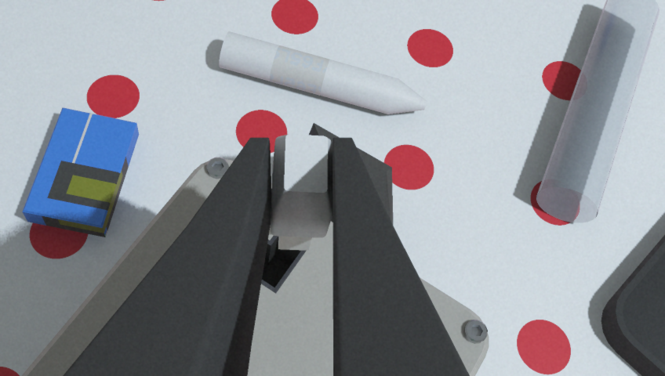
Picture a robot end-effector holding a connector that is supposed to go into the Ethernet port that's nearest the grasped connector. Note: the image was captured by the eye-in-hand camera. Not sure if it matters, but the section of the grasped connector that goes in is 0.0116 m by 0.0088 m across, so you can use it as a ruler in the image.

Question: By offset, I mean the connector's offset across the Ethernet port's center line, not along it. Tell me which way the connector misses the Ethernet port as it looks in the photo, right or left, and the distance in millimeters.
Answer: Right, 2.5 millimeters

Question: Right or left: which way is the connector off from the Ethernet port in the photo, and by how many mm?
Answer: Right, 2.5 mm

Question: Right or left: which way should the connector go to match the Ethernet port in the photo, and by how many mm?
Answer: Left, 2.5 mm

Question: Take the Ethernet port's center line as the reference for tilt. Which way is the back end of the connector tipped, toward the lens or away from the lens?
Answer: Toward the lens

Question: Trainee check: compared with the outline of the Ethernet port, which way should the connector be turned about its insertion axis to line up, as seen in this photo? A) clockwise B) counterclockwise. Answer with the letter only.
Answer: A

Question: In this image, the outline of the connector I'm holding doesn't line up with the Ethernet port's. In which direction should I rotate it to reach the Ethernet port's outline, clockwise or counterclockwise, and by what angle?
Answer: Clockwise, 32°.

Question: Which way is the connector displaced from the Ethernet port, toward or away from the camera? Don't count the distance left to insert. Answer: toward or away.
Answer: toward
